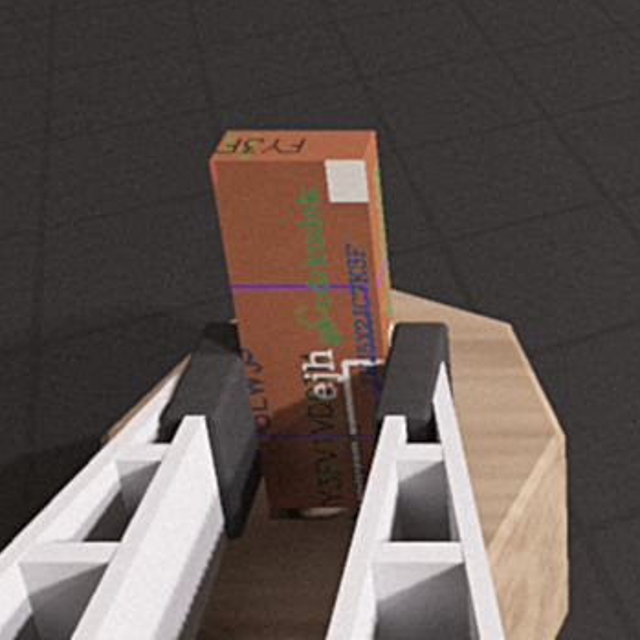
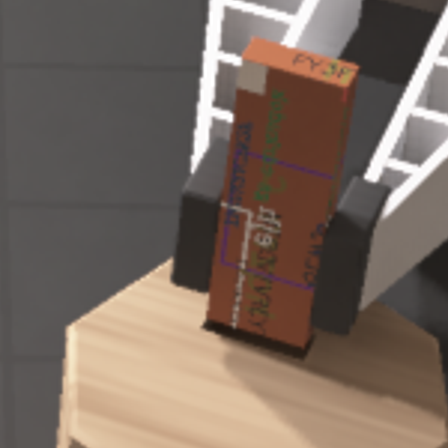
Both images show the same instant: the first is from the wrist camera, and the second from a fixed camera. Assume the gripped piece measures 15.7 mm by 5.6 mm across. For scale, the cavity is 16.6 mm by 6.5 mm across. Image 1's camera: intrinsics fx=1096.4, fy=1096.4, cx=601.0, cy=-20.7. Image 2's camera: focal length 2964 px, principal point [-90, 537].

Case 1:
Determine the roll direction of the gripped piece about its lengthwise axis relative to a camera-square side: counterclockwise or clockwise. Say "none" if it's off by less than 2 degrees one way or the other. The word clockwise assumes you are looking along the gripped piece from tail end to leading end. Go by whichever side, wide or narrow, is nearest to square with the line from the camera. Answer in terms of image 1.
clockwise
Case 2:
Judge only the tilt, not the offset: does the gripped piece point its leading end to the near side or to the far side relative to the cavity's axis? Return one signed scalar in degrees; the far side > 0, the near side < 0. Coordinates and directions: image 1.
0
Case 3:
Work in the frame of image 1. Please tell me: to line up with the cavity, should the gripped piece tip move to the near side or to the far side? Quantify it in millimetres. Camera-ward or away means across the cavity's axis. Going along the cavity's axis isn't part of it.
0.4 mm to the far side
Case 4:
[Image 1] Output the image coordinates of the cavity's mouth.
[341, 497]
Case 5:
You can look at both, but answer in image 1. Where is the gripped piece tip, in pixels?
[339, 489]
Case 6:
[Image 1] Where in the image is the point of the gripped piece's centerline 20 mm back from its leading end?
[322, 362]
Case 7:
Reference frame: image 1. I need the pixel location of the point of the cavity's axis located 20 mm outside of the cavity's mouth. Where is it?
[325, 370]
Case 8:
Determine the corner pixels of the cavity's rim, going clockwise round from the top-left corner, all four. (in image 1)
[281, 475], [413, 475], [405, 519], [266, 519]
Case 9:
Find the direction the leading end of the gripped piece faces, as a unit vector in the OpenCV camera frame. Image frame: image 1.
[0.00, 0.92, 0.40]
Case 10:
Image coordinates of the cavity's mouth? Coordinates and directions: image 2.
[258, 331]
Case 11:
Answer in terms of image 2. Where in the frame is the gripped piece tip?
[260, 322]
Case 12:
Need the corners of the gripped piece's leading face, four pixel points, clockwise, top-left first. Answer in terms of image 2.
[218, 296], [315, 325], [304, 348], [205, 318]
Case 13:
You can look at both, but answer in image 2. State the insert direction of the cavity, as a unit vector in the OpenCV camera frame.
[-0.03, 0.69, 0.73]
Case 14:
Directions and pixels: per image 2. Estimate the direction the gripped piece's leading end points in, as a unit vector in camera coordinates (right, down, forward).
[-0.03, 0.69, 0.73]
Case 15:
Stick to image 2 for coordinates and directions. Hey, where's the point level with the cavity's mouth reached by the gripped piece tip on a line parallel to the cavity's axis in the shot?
[259, 330]
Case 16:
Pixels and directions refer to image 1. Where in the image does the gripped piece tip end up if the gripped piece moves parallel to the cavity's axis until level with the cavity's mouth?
[341, 499]
